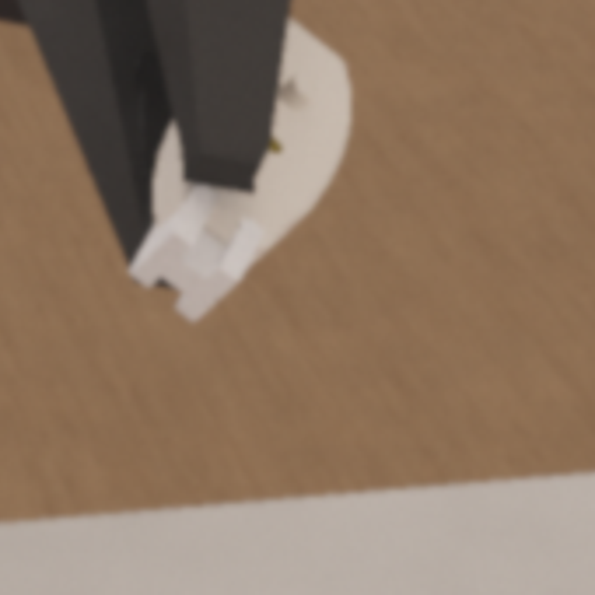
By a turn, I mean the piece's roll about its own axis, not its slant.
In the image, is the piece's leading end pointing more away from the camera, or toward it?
Toward

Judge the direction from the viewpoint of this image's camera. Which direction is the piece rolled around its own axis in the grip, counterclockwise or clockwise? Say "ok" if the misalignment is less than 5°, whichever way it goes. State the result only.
Clockwise
